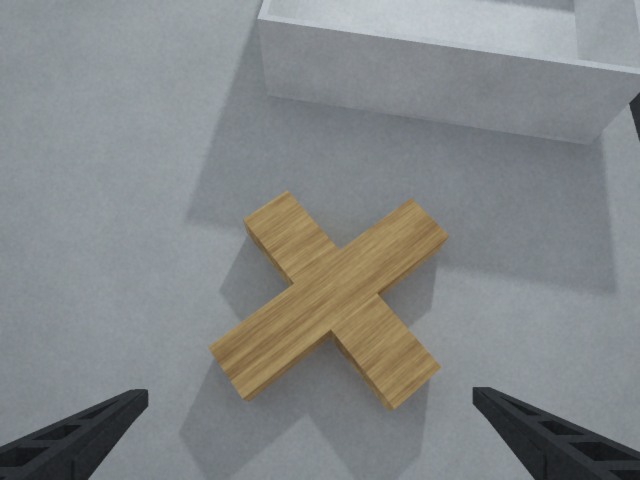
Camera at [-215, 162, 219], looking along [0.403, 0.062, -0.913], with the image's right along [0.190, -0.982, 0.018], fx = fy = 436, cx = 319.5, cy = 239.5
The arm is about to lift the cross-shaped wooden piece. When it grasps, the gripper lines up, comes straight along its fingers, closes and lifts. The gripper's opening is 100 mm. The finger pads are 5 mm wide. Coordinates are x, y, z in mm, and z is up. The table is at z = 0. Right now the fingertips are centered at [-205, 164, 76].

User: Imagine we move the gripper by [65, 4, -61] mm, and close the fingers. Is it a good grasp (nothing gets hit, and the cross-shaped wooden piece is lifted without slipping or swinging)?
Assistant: Yes.

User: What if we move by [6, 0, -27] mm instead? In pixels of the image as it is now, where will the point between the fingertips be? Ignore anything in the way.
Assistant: [314, 384]

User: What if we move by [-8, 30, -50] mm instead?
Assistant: [235, 412]
